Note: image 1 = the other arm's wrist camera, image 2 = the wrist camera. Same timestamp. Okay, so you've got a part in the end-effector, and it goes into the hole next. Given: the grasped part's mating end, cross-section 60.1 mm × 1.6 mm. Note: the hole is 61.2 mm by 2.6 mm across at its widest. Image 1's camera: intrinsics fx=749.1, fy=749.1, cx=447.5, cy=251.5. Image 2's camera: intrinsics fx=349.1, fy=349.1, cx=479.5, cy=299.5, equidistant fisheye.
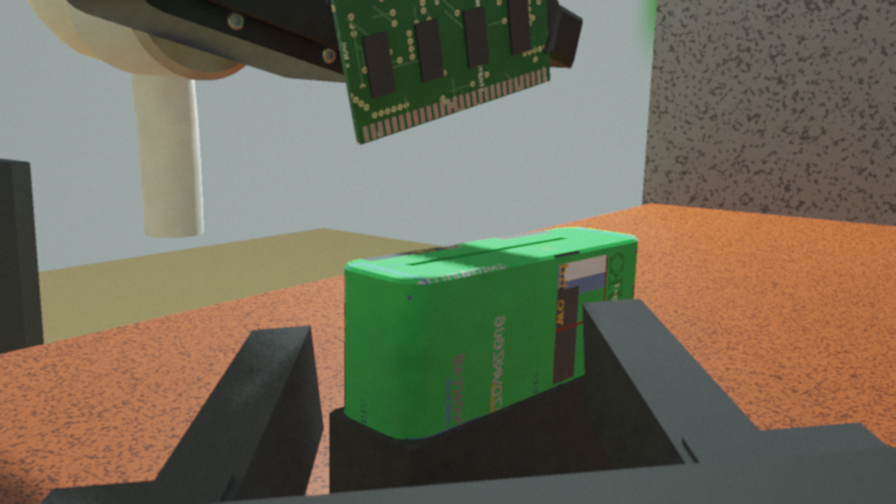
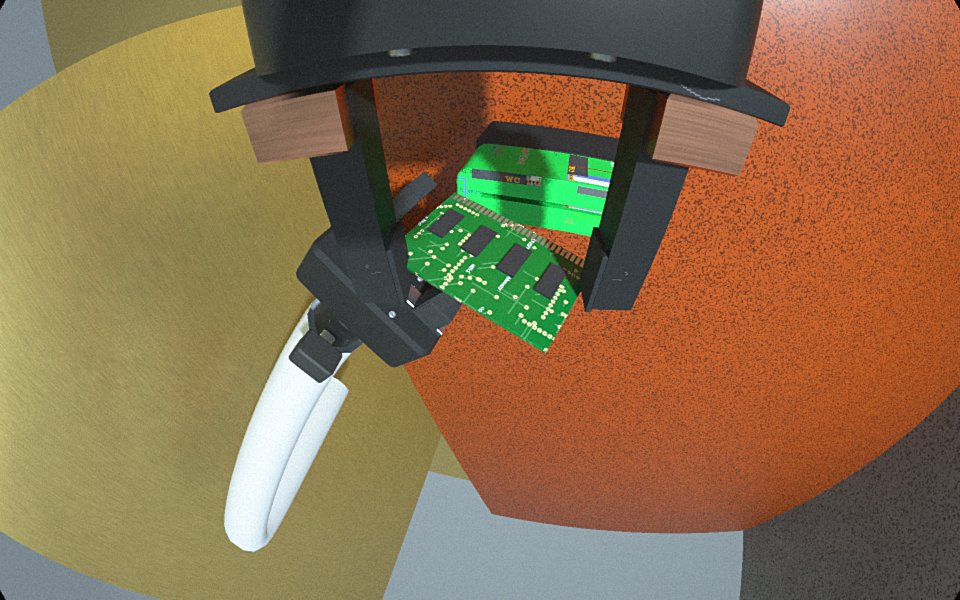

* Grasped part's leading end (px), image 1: [461, 110]
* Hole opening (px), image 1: [495, 250]
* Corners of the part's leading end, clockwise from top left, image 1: [360, 143], [543, 81], [548, 82], [363, 144]
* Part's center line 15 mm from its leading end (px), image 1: [454, 50]
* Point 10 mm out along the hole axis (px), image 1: [497, 211]
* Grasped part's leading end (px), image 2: [522, 227]
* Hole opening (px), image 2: [544, 203]
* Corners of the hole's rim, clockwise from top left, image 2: [480, 192], [609, 213], [608, 218], [480, 197]
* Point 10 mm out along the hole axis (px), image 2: [542, 214]
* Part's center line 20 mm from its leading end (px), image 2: [494, 259]
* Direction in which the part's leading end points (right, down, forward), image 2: [0.54, -0.67, 0.51]
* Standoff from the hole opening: 3.5 cm
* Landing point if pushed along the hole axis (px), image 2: [534, 185]
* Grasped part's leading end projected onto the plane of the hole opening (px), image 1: [457, 247]

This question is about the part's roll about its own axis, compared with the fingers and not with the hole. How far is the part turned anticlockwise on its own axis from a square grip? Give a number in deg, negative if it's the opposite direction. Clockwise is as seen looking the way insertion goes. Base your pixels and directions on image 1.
-8

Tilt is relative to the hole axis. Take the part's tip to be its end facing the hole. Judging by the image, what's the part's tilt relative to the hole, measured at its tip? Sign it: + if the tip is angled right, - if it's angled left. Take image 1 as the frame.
7°

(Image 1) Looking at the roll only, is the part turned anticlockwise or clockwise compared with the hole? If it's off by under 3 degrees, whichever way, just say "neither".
Clockwise

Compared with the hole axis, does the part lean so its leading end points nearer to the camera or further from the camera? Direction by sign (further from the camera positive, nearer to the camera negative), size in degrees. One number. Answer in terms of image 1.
+17

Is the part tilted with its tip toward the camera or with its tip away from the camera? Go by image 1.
It's tilted 17° with its tip away from the camera.

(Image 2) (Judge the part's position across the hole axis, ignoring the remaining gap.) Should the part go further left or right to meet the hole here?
right

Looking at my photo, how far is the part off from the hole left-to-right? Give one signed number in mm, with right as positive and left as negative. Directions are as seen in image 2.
-6 mm
